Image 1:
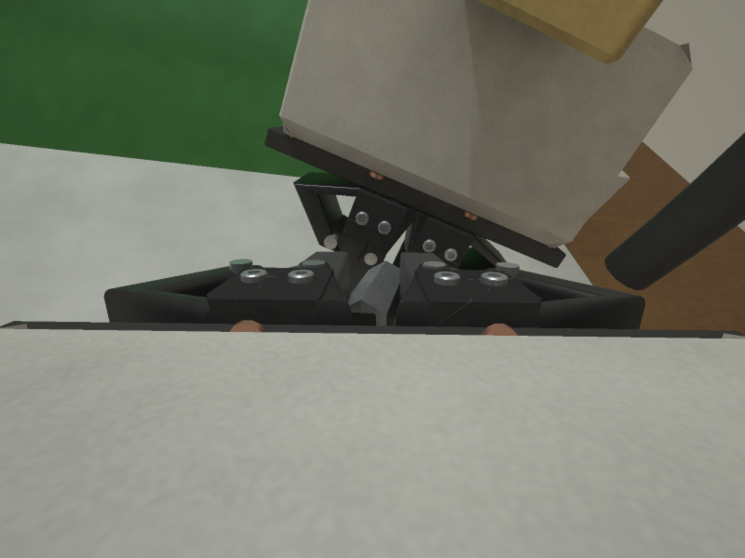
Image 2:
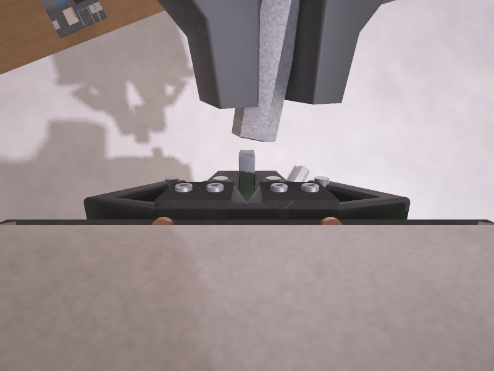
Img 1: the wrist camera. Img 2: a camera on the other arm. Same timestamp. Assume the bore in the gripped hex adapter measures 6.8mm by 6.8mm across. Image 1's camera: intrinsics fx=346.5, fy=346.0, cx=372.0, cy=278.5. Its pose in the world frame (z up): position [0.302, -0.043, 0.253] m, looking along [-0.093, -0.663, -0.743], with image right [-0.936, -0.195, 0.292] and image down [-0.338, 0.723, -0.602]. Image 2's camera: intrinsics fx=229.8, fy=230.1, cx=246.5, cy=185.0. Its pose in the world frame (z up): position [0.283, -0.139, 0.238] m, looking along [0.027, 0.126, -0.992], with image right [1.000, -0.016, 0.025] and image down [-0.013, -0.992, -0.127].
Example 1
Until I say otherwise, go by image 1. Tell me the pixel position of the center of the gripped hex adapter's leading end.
(386,280)
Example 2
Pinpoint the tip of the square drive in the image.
(369,321)
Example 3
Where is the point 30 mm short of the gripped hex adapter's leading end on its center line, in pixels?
(365,320)
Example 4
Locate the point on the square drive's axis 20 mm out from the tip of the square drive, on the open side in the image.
(368,348)
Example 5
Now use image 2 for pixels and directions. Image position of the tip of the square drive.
(246,151)
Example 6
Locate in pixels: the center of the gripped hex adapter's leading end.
(253,137)
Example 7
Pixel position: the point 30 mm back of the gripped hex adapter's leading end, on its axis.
(274,18)
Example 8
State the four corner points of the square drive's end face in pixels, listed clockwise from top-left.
(240,149), (253,149), (253,153), (240,153)
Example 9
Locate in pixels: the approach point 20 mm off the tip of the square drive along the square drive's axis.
(246,96)
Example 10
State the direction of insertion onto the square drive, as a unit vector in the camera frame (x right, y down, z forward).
[0.00, 0.90, 0.43]
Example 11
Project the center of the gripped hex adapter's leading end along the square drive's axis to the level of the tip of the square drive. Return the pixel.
(252,169)
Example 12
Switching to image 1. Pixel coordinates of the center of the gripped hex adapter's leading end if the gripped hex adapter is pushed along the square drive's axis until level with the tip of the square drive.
(385,271)
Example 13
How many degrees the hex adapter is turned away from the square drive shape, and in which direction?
24° counterclockwise
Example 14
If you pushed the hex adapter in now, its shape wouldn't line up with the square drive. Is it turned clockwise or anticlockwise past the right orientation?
It's turned anticlockwise past it.
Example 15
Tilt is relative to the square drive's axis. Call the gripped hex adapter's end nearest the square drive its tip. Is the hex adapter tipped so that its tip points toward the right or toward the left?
Its tip points toward the right.
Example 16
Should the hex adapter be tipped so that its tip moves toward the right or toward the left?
Its tip should move toward the left.
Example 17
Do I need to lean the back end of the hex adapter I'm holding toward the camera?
Yes.
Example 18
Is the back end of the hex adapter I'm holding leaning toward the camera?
No.
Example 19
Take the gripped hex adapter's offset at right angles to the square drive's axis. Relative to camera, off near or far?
Near
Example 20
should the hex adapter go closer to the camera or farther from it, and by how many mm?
farther from the camera, 18.7 mm
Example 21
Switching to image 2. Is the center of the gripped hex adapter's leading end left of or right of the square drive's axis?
right
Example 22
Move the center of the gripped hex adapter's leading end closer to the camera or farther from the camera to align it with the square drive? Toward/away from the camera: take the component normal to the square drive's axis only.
farther
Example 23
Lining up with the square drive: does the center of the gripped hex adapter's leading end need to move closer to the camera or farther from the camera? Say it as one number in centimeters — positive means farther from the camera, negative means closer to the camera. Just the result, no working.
1.96
